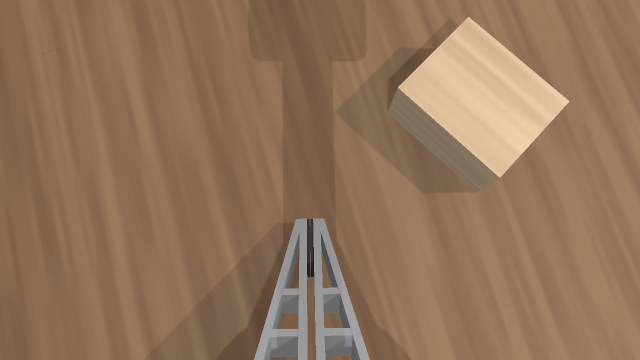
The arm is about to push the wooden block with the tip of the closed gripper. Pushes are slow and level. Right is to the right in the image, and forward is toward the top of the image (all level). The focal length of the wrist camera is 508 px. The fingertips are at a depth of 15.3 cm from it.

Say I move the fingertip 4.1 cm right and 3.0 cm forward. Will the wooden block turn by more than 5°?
No.
